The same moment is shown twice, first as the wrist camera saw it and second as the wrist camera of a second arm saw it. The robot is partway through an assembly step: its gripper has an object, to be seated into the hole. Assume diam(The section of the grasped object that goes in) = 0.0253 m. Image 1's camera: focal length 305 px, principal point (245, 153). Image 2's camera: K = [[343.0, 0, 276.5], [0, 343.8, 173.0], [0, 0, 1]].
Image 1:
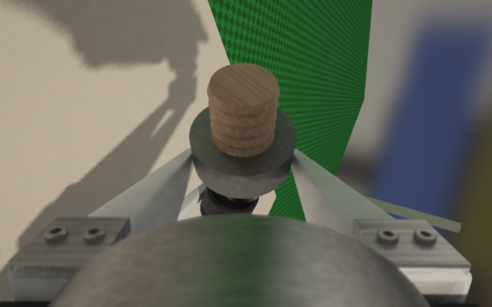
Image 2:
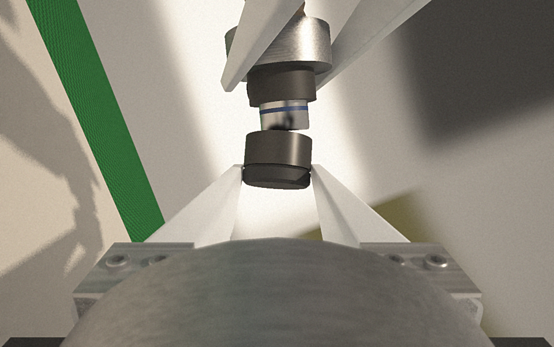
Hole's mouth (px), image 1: (233, 190)
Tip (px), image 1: (242, 186)
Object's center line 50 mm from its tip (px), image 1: (243, 130)
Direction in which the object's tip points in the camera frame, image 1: [-0.01, 0.63, 0.78]
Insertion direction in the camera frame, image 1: [-0.29, 0.67, 0.69]
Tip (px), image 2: (285, 131)
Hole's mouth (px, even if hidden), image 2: (279, 139)
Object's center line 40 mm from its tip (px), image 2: (278, 52)
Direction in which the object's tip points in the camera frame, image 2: [0.09, 0.99, 0.10]
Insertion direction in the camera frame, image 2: [-0.07, 0.99, -0.14]
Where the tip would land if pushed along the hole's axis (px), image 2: (284, 140)
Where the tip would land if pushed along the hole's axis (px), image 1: (240, 190)
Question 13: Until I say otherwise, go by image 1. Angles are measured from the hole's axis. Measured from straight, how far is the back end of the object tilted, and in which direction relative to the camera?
10°, toward the camera
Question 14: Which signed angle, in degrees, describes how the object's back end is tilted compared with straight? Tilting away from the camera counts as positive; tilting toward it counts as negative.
-10°
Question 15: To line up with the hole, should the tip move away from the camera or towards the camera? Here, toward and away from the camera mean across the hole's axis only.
Towards
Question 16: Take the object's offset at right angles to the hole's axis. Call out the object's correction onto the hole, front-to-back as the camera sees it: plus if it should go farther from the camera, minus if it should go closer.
-1.7 mm
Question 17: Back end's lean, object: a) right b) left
b
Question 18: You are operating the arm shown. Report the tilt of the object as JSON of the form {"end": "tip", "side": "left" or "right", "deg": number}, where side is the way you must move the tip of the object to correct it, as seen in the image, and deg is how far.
{"end": "tip", "side": "left", "deg": 13}
